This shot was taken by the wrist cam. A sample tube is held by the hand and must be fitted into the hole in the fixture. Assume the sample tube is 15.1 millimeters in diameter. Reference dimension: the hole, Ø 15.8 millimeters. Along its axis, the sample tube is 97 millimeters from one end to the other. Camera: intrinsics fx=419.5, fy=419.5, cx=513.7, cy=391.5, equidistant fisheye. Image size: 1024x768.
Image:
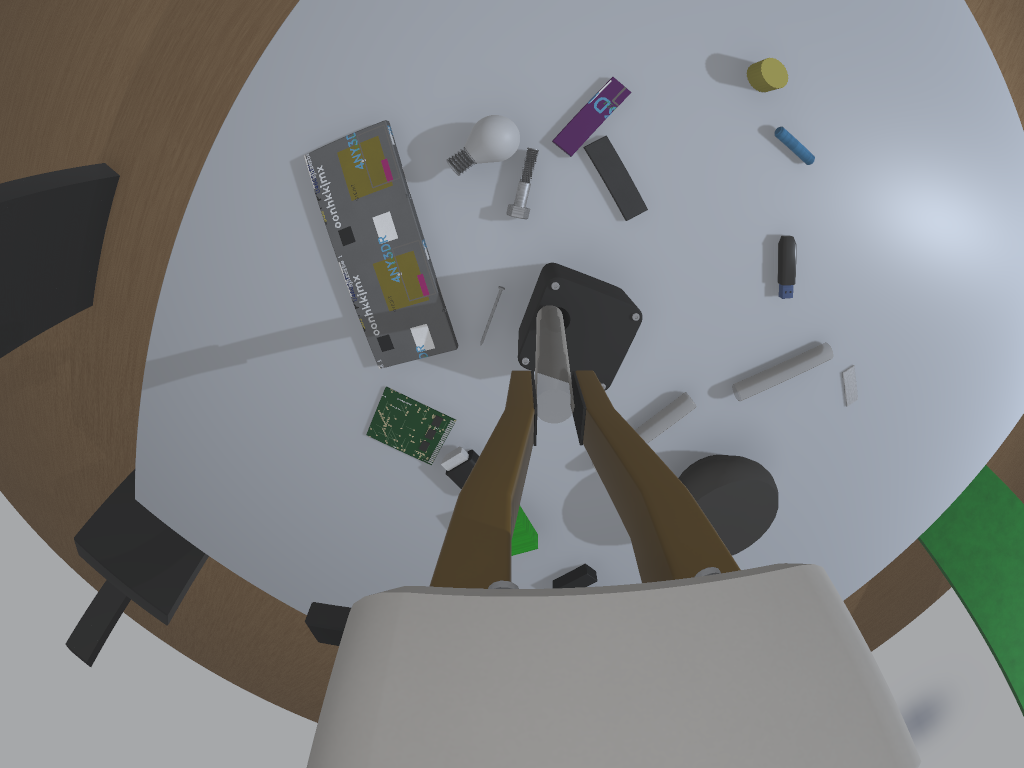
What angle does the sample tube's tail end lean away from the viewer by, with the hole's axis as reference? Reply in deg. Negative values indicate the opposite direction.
1

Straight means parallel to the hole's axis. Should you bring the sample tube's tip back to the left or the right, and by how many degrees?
The left, 3°

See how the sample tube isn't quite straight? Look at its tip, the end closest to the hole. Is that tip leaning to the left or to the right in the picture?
Right

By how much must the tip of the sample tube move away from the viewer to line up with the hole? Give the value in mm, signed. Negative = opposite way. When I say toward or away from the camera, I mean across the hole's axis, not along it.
3
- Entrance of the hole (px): (557, 319)
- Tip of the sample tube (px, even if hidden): (549, 317)
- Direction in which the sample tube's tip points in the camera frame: [0.06, -0.50, 0.86]
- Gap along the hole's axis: 2 mm
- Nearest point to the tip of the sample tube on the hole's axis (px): (557, 321)
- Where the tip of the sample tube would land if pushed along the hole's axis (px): (549, 315)
